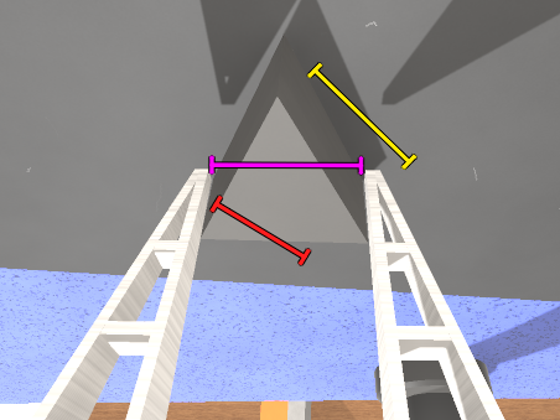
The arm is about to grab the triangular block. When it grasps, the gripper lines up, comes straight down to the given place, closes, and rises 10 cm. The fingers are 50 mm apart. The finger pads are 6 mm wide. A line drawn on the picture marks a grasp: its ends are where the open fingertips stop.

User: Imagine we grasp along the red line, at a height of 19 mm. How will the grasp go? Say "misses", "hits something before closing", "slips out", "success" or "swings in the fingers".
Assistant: hits something before closing
